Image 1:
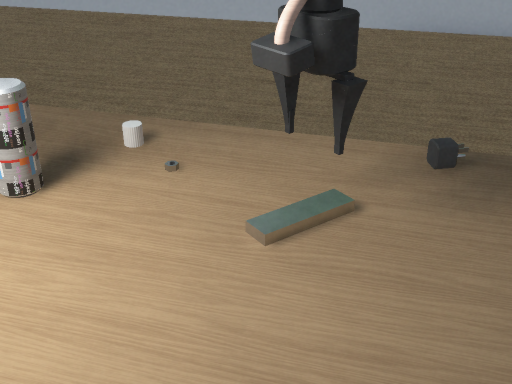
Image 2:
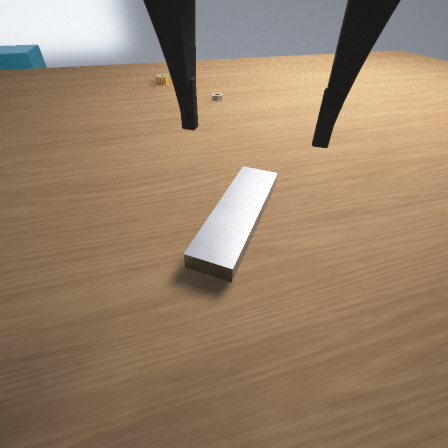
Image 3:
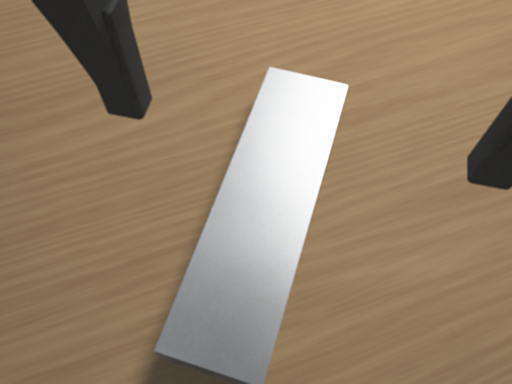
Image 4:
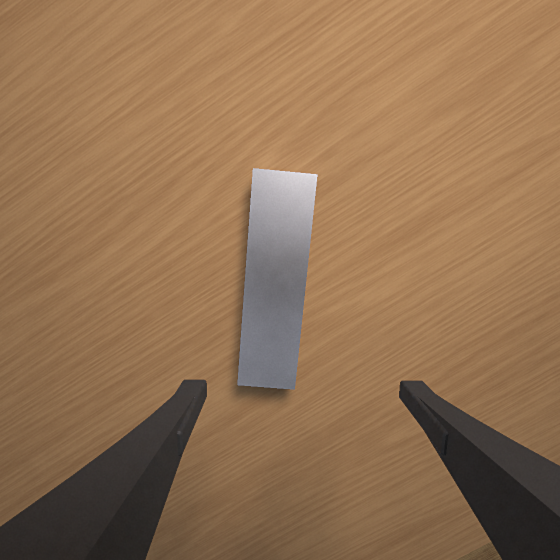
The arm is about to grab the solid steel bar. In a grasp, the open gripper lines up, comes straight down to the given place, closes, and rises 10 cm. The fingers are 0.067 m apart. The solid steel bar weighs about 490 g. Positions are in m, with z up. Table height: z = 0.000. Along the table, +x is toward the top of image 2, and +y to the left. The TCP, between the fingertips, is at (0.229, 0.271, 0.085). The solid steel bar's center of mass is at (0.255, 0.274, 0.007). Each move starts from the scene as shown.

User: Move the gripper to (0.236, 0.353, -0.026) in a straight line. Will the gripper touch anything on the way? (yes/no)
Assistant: yes

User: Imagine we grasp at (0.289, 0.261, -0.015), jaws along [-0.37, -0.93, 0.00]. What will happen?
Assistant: A finger hits the table on the way in.

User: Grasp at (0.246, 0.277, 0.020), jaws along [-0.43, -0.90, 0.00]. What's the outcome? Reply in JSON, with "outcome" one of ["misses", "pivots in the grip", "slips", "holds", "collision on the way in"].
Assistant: {"outcome": "misses"}

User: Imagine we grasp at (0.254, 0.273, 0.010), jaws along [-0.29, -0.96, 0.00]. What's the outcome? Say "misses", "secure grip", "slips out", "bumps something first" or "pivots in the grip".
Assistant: secure grip

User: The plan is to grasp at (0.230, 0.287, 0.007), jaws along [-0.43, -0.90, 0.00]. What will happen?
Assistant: It's held firmly, and lifts cleanly.

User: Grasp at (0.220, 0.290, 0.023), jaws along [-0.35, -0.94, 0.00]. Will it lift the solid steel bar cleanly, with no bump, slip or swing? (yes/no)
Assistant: no

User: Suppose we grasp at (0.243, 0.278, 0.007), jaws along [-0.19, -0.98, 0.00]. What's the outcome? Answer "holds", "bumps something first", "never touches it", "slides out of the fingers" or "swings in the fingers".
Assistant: holds
